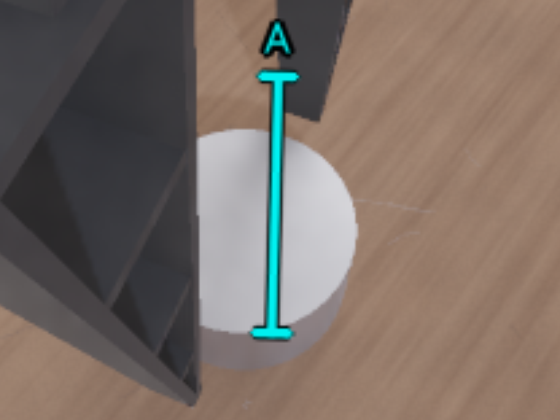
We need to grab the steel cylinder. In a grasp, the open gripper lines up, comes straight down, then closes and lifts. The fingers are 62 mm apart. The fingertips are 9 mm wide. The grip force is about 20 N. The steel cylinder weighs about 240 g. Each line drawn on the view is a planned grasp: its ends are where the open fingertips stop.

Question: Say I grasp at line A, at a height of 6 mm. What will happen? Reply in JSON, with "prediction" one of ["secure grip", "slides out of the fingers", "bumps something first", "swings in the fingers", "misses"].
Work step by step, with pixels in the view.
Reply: Open fingertips: [271, 333] and [278, 76]
Way in: a finger hits the steel cylinder at [248, 320].
Answer: {"prediction": "bumps something first"}
